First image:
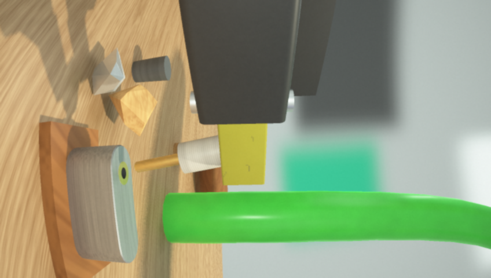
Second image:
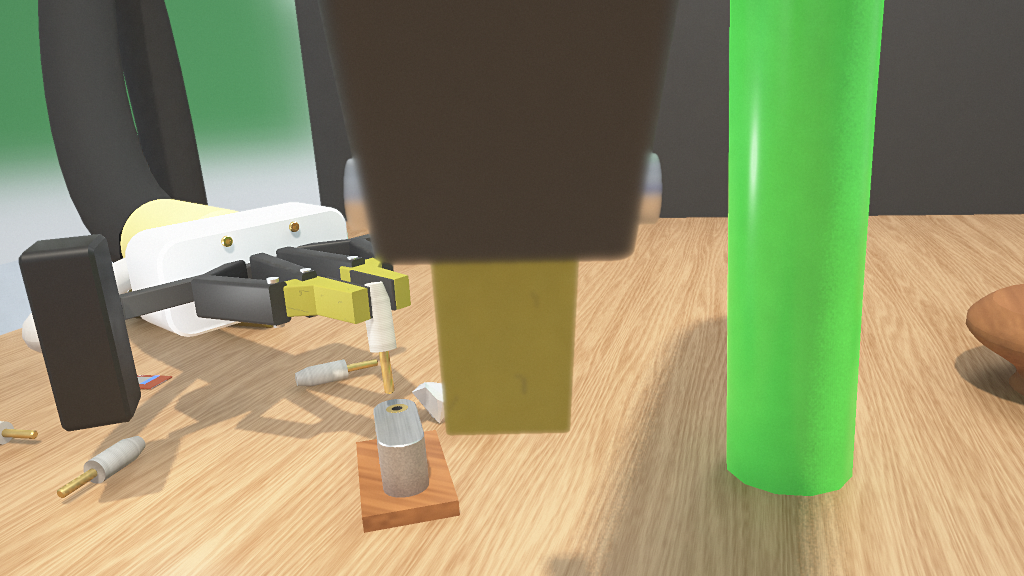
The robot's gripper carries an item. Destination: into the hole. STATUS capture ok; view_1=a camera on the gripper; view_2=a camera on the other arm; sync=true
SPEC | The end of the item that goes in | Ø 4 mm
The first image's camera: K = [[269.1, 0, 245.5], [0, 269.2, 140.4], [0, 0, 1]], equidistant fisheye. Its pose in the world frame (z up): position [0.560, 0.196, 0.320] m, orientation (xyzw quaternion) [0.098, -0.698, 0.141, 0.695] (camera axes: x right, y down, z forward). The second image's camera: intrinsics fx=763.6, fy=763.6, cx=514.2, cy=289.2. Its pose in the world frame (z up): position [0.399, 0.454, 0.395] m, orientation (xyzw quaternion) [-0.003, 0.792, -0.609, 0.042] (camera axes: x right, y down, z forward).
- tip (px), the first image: (136, 167)
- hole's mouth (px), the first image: (123, 173)
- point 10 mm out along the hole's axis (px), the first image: (147, 172)
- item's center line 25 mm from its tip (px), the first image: (201, 154)
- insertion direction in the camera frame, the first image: [-1.00, 0.06, -0.01]
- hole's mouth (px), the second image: (397, 408)
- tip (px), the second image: (389, 392)
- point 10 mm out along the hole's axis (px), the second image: (394, 385)
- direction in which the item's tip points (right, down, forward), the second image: [0.12, 0.98, 0.13]
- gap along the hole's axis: 6 mm
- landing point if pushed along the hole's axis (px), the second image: (391, 407)
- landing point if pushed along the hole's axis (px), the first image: (120, 167)
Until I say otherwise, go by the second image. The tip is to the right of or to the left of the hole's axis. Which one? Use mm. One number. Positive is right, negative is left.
-2
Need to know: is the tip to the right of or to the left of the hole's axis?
left
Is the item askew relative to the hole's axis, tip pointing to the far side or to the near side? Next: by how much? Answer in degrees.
near side, 8°
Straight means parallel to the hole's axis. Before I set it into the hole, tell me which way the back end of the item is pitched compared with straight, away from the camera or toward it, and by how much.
Away from the camera by 8°
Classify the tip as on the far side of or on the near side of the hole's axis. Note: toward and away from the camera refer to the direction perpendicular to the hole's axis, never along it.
far side
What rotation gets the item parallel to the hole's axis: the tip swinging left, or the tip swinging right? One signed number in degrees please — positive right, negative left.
-2
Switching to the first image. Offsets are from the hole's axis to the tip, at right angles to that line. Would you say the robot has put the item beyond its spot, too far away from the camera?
No
